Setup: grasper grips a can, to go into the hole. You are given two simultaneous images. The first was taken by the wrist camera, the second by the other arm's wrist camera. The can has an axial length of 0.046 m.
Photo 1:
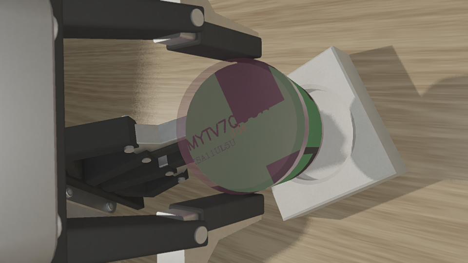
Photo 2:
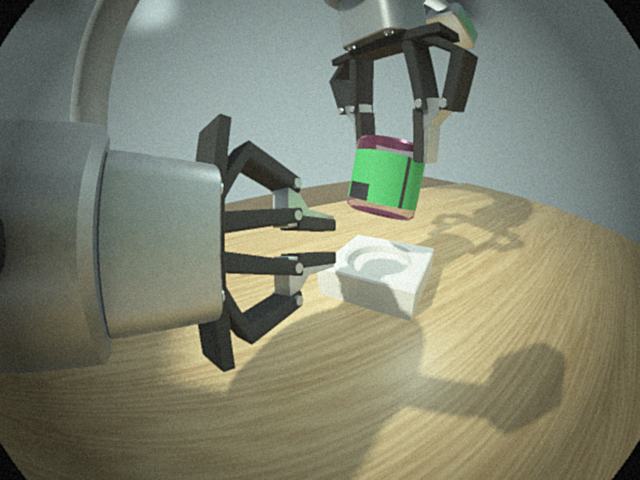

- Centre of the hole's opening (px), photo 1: [306, 134]
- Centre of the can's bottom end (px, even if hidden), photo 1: [271, 130]
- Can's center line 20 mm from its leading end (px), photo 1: [257, 128]
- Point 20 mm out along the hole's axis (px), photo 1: [286, 132]
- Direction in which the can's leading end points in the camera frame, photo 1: [0.35, 0.04, 0.94]
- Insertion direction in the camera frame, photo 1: [0.60, 0.05, 0.80]
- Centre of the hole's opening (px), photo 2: [379, 256]
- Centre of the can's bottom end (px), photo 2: [379, 212]
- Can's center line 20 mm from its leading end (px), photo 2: [386, 182]
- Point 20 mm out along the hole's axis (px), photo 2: [380, 230]
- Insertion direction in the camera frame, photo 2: [0.09, 0.91, 0.41]
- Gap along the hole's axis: 32.5 mm
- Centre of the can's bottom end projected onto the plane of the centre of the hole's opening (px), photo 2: [379, 256]
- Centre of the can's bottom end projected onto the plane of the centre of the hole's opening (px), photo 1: [305, 134]
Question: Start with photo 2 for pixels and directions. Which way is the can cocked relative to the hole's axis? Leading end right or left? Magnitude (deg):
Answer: 12 deg left
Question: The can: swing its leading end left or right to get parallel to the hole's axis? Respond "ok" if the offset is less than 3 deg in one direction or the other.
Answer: Right
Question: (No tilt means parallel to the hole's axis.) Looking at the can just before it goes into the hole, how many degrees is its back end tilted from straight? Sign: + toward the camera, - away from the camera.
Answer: -10°
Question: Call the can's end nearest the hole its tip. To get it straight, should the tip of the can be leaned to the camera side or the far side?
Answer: Lean it 10° to the far side.
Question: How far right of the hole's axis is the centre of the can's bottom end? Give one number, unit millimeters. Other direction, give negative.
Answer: -0.3
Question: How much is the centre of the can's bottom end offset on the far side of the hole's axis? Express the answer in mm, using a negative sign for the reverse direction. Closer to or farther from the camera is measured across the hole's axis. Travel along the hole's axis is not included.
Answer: -0.3
